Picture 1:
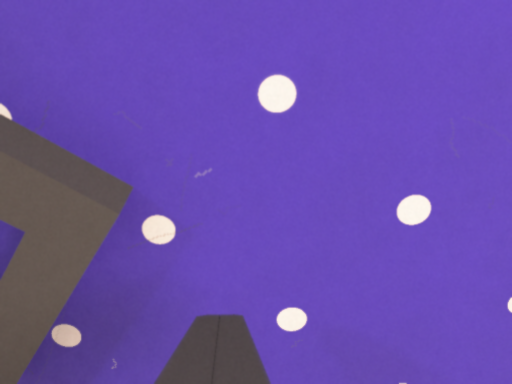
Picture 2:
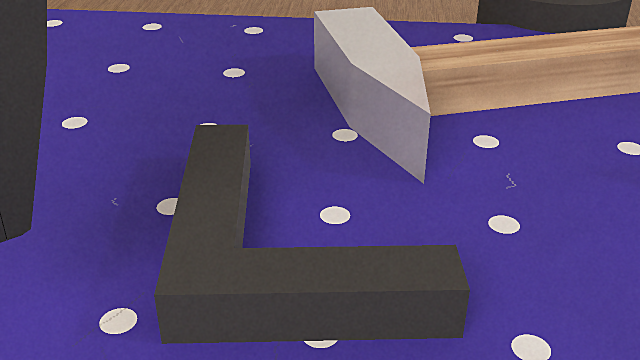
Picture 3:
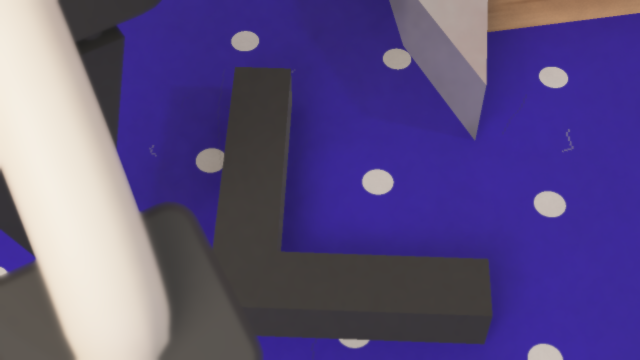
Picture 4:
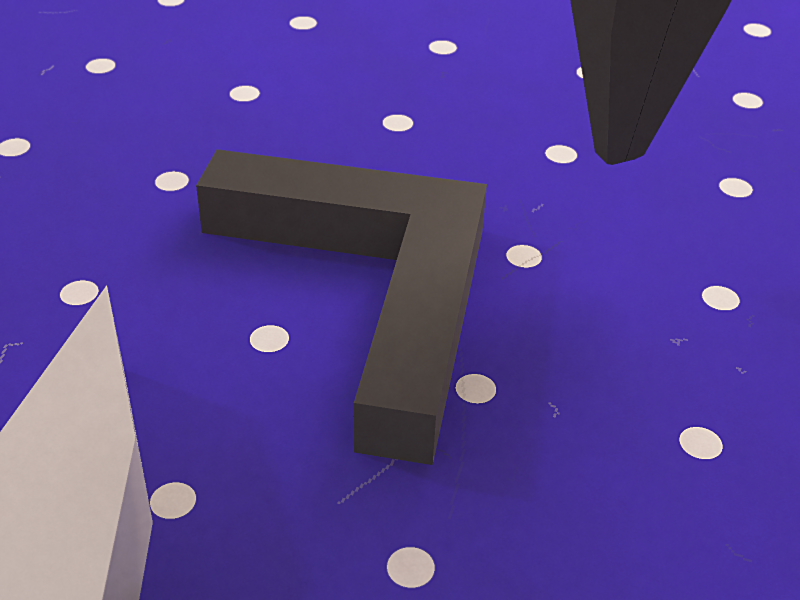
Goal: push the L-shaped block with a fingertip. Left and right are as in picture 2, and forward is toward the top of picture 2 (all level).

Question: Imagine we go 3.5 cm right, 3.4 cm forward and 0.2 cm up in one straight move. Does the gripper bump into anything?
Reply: No
